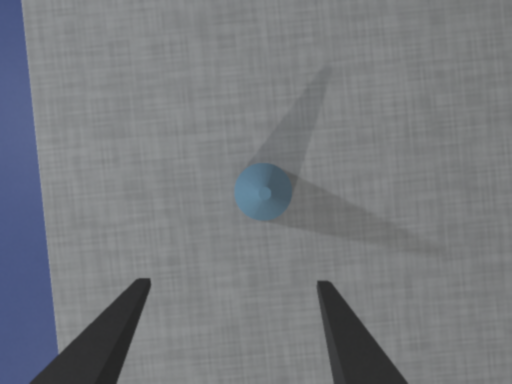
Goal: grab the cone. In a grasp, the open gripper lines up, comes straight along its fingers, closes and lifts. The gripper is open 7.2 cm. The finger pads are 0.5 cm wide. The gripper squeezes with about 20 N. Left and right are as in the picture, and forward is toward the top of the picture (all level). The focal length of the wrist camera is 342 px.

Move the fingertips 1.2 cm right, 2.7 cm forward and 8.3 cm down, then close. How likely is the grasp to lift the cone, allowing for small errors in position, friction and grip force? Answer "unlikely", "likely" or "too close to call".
unlikely
